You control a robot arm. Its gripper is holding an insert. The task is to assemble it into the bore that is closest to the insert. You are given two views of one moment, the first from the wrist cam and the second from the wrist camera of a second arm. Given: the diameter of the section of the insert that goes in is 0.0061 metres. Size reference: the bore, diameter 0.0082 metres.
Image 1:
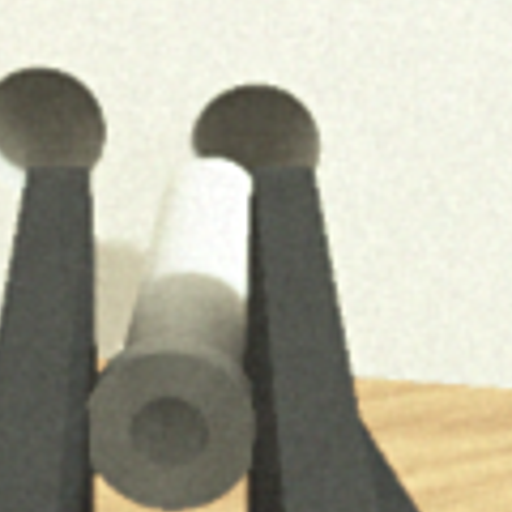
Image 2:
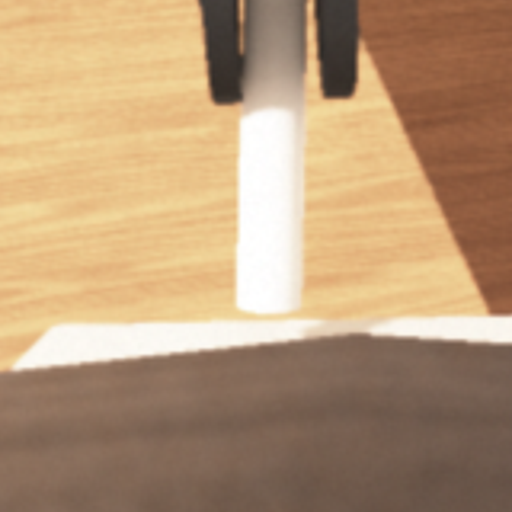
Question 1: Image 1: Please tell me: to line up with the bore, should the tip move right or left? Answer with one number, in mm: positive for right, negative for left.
2.9

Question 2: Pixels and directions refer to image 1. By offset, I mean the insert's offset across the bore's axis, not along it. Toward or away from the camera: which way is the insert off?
Away from the camera

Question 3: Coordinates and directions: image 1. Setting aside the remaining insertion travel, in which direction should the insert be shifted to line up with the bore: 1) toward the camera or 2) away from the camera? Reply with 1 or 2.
1

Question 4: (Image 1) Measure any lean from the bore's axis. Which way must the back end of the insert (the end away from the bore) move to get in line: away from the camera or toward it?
Toward it

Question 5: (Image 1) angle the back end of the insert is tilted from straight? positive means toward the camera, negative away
-3°

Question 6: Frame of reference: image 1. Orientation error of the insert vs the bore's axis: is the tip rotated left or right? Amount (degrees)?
Right, 4°

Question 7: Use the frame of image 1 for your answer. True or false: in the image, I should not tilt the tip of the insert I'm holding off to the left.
False
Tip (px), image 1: (210, 207)
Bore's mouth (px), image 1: (255, 147)
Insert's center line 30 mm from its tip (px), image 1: (173, 412)
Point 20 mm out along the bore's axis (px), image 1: (262, 242)
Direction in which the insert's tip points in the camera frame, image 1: [0.08, -0.38, 0.92]
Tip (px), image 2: (269, 305)
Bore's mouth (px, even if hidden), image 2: (242, 361)
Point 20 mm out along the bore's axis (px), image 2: (233, 151)
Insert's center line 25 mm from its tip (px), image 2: (274, 46)
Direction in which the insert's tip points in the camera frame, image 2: [-0.02, 1.00, 0.06]
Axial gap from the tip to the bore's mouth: 4.6 mm
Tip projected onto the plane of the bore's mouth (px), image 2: (271, 352)
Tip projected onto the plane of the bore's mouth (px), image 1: (210, 186)

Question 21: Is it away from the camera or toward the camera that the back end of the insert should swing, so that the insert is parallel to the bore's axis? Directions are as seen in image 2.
Toward
